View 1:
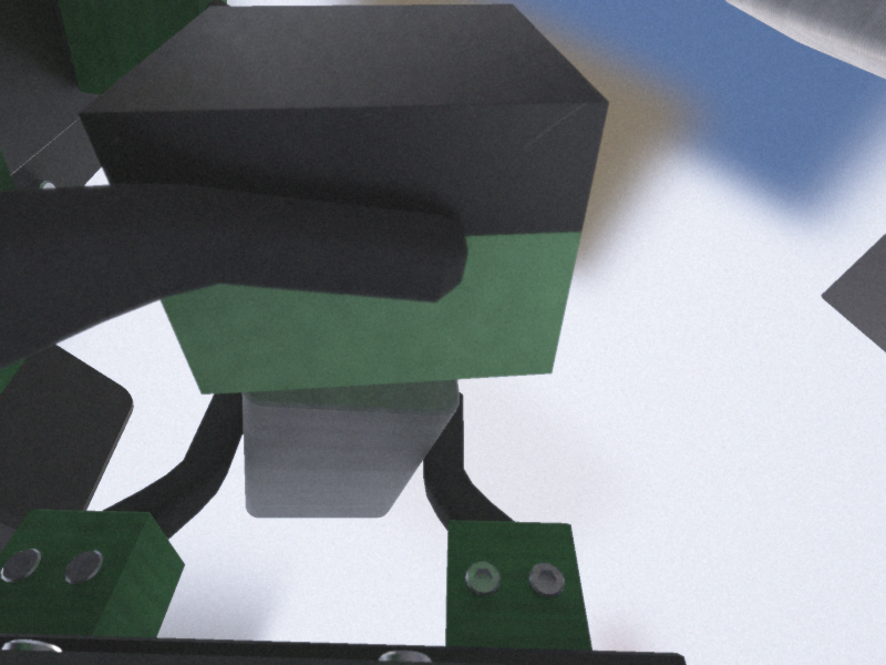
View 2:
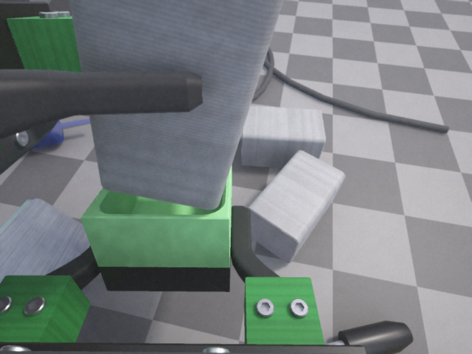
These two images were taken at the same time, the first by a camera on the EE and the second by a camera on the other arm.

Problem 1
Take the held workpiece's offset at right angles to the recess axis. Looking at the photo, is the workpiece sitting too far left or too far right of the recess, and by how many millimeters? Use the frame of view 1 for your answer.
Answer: Too far left, 4 mm
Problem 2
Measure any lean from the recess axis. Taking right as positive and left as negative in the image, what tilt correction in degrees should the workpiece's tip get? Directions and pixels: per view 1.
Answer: -14°
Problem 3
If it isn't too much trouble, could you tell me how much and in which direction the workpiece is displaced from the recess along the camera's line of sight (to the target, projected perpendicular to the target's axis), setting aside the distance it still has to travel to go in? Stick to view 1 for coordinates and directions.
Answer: 3 mm away from the camera
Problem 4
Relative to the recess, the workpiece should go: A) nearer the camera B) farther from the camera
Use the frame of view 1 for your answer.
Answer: A
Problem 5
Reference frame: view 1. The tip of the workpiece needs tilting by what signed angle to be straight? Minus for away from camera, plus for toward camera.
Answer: -15°
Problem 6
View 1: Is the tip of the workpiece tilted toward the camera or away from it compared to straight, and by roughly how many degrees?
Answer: Toward the camera, 15°
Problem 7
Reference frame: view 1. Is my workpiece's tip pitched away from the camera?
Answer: No.
